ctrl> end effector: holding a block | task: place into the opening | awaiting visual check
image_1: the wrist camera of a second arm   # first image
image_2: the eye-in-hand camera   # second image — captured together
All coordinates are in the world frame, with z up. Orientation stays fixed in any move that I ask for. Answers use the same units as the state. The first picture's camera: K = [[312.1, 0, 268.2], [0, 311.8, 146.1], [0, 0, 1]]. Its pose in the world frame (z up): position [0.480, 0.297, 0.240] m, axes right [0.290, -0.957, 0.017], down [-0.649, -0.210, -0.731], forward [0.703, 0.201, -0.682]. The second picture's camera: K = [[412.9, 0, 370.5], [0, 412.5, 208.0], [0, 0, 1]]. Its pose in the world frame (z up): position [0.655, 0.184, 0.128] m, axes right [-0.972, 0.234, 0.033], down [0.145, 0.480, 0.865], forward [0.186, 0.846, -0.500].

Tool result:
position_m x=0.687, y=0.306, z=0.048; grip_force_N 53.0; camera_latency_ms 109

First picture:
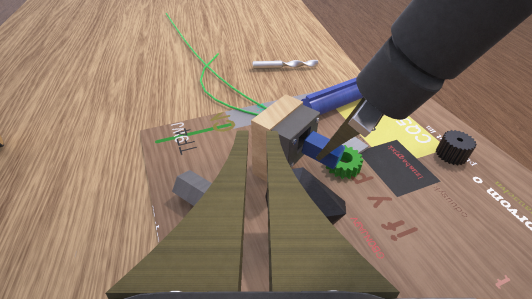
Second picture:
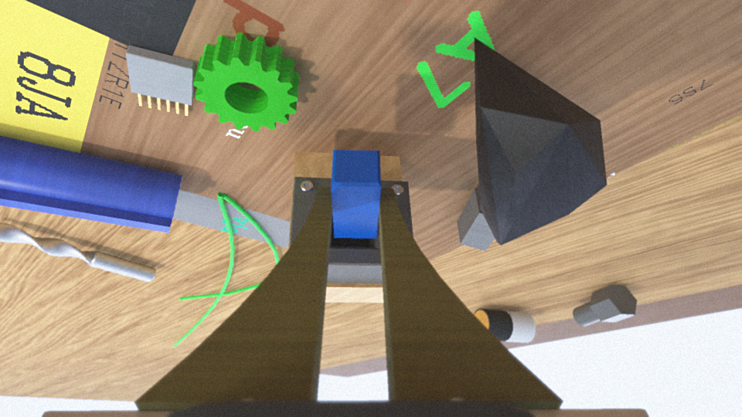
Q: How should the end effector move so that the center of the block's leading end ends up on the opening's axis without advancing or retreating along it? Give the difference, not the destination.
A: x=0.000, y=0.000, z=0.000
